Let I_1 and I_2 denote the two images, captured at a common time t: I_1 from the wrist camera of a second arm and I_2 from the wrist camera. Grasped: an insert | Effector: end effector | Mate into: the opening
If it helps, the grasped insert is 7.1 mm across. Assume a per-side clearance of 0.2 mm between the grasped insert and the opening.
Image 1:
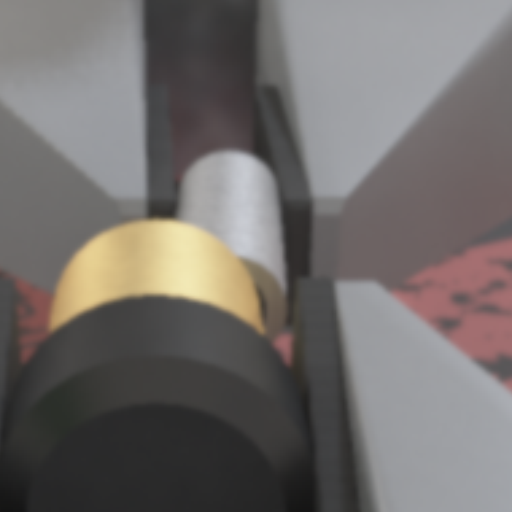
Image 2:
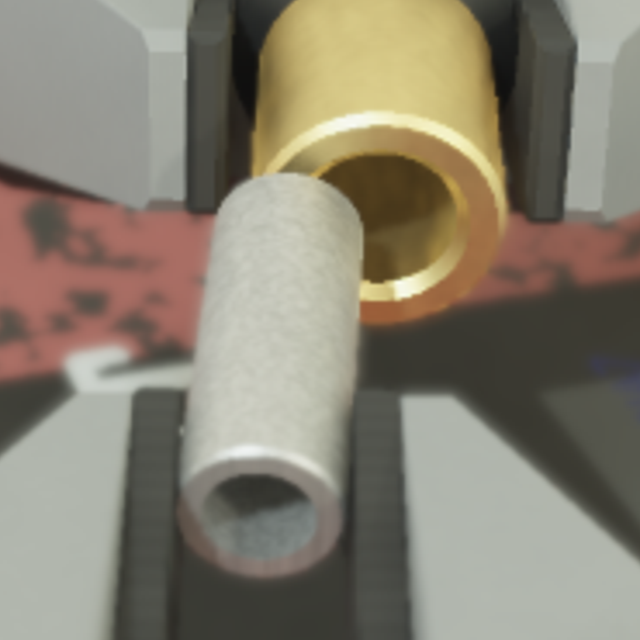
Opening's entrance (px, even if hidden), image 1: (156, 314)
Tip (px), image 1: (227, 310)
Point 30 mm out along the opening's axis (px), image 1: (156, 159)
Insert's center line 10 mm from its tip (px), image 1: (228, 248)
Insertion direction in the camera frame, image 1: [0.00, 0.41, -0.91]
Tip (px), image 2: (288, 236)
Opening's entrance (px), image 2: (378, 227)
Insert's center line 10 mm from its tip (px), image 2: (274, 368)
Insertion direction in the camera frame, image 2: [0.02, -0.67, 0.74]
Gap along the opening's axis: 0.9 mm
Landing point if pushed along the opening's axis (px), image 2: (288, 225)
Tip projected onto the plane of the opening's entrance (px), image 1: (228, 315)

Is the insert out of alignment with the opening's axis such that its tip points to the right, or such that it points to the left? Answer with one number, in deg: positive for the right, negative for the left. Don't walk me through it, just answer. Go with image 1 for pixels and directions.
-2

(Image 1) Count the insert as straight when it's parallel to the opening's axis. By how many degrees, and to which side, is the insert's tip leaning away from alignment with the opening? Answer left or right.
2 degrees, left

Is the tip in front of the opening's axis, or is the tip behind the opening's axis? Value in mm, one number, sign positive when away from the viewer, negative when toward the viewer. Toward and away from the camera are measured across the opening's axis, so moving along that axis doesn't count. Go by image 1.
0.3

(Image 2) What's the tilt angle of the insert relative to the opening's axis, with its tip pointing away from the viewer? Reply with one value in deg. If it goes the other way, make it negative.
1
